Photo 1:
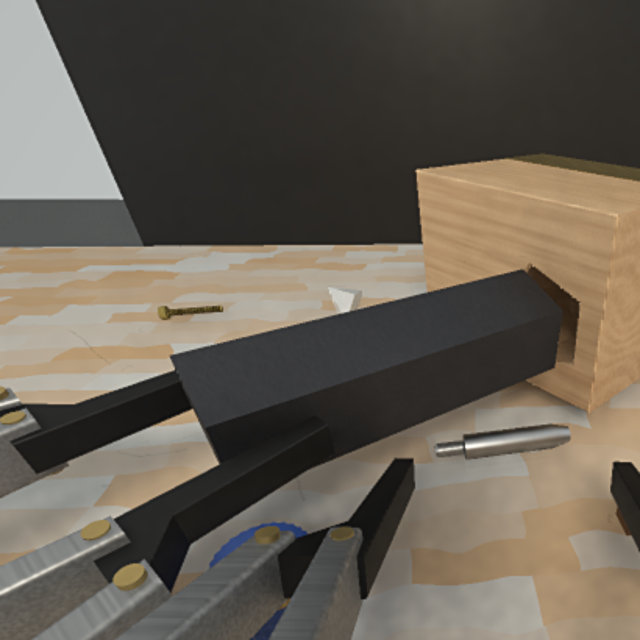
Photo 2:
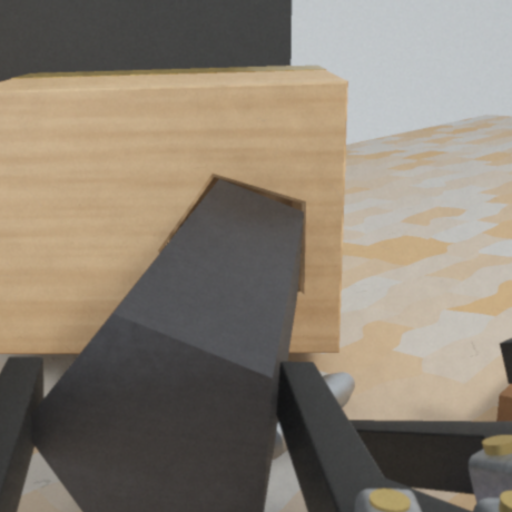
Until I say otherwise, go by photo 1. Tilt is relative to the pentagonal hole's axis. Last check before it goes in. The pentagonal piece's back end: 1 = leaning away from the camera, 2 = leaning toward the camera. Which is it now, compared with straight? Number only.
1
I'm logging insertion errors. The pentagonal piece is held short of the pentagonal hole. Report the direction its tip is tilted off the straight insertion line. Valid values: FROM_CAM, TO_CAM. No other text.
TO_CAM
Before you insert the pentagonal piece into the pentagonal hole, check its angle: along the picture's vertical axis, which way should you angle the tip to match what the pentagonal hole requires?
Up
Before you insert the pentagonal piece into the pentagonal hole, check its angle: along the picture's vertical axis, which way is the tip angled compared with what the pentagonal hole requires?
Down
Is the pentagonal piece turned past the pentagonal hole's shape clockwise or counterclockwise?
clockwise
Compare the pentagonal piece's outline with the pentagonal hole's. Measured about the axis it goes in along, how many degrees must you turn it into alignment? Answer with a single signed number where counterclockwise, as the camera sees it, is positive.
+3.4 degrees
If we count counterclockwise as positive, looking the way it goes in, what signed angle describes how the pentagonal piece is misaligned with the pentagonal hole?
-3.4°
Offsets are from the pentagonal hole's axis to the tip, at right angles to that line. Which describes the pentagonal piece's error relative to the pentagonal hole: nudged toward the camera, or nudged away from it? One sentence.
It's nudged toward the camera.
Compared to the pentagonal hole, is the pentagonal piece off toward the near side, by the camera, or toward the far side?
Toward the near side, 0.8 mm.
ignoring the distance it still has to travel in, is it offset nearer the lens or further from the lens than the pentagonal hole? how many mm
nearer the lens, 0.8 mm
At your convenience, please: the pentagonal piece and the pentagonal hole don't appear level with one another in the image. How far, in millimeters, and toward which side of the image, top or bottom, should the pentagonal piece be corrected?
Toward the bottom, 1.0 mm
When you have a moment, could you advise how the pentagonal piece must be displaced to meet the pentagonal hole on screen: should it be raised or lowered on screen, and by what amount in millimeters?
Lowered, 1.0 mm
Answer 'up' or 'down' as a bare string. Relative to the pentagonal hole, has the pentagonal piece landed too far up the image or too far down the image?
up
